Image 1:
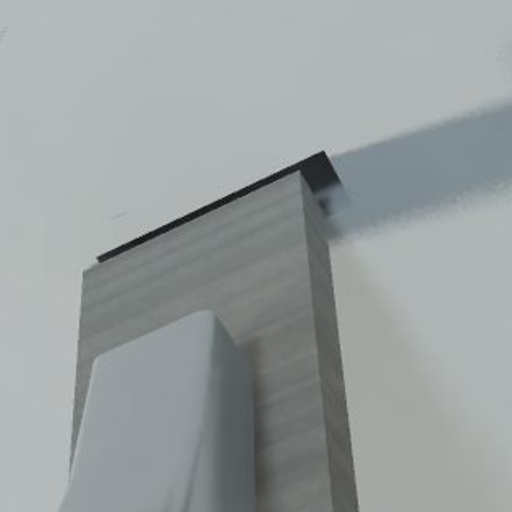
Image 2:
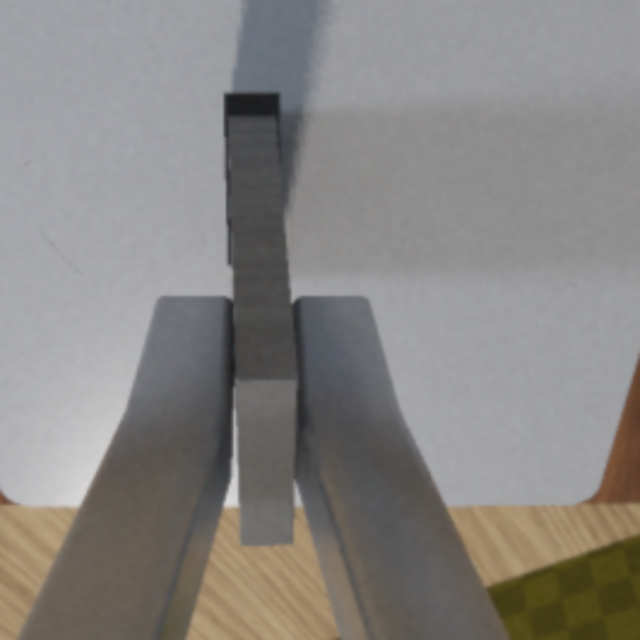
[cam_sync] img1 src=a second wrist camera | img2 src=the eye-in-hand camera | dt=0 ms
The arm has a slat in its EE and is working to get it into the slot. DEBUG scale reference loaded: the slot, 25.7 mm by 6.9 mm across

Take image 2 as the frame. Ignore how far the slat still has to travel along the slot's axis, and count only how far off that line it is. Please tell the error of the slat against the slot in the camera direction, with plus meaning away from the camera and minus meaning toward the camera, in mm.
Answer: +2.3 mm
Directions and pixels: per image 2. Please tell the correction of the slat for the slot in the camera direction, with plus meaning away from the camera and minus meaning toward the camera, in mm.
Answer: -2.3 mm
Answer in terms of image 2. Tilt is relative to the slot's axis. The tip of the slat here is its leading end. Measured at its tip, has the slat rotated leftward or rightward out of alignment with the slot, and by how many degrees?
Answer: Leftward, 2°
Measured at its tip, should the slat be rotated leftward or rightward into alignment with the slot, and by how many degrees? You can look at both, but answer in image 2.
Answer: Rightward, 2°
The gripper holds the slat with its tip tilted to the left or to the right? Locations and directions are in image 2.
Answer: The tip is tilted to the left.
